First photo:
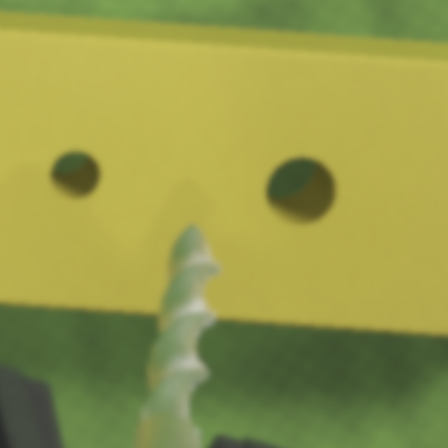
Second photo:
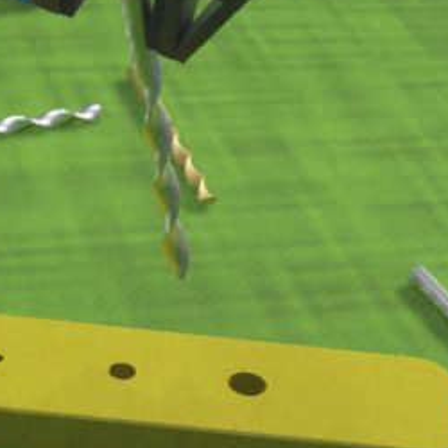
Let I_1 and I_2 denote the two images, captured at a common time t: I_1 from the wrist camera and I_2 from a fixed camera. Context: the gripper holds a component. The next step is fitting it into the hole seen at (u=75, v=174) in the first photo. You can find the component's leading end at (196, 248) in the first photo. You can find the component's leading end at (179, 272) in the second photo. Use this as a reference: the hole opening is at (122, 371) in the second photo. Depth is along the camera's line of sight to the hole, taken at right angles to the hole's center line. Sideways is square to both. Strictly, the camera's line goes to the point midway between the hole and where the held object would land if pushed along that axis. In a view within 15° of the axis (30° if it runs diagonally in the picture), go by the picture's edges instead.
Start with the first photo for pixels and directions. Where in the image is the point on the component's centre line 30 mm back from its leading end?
(170, 425)
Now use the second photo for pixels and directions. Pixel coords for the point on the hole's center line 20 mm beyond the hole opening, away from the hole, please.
(133, 252)
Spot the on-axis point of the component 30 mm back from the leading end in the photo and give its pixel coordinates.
(148, 77)
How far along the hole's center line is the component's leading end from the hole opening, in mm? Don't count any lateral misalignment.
17 mm
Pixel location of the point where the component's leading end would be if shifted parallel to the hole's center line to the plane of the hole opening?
(167, 374)
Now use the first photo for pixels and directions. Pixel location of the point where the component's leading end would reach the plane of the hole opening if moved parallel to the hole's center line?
(156, 175)
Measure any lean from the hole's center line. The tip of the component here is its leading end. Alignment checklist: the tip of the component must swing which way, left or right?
left
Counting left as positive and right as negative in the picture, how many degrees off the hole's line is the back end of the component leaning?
12°
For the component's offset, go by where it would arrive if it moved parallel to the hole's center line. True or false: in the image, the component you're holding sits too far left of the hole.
False
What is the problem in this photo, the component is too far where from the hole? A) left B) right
B
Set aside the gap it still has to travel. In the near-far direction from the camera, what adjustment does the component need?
Move it nearer the camera.
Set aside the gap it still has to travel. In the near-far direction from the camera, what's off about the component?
It's too far from the camera.
